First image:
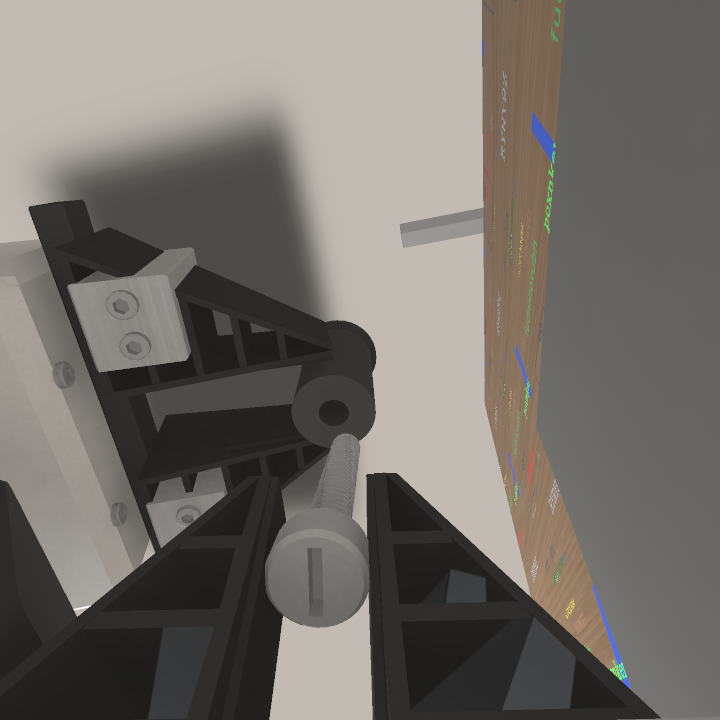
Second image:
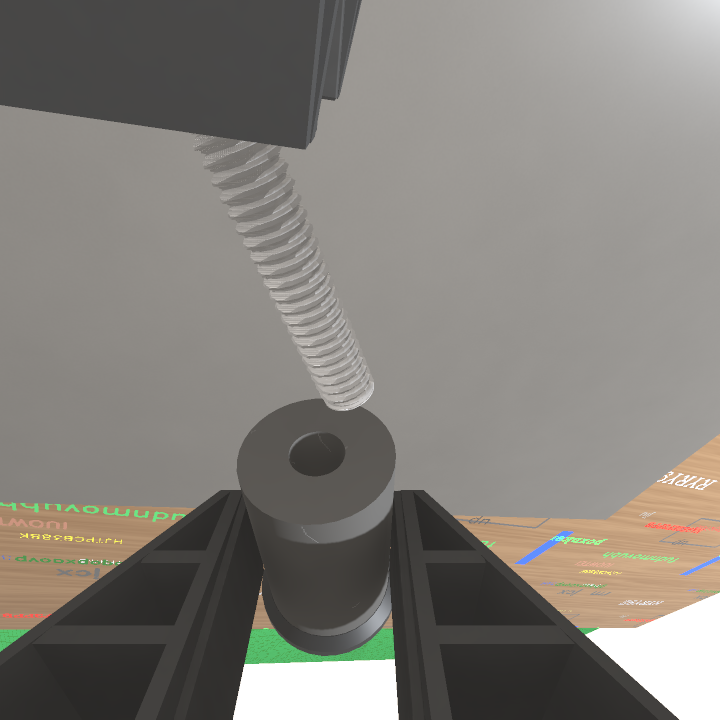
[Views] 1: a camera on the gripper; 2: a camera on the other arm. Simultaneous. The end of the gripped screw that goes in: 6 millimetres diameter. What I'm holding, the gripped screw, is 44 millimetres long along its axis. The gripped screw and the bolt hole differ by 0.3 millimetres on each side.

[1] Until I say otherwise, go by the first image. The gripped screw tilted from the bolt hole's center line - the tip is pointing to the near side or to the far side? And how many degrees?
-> Far side, 16.2°
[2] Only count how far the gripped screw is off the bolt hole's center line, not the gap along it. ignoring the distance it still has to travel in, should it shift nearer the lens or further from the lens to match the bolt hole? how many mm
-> nearer the lens, 3.5 mm
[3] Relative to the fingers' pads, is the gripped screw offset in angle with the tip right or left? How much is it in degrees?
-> Right, 2.8°
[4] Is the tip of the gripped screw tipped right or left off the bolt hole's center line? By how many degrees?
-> Right, 4.1°
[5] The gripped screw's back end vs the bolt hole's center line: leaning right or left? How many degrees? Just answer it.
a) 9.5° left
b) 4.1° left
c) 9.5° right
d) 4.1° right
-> b
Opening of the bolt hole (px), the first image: (333, 413)
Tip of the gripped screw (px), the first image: (346, 446)
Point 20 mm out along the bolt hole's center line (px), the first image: (329, 472)
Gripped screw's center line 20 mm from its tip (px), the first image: (336, 487)
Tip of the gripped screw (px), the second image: (349, 392)
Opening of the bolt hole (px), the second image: (317, 452)
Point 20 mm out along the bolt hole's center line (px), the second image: (300, 303)
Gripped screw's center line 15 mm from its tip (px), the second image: (296, 276)
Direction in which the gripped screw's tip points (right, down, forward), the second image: [0.29, 0.73, 0.62]
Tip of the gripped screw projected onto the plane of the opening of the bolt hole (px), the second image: (350, 436)
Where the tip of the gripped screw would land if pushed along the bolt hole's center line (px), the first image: (346, 427)
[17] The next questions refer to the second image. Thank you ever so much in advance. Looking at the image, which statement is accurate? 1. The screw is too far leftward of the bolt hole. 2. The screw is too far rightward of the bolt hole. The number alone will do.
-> 2
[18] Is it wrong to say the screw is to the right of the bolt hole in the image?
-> No
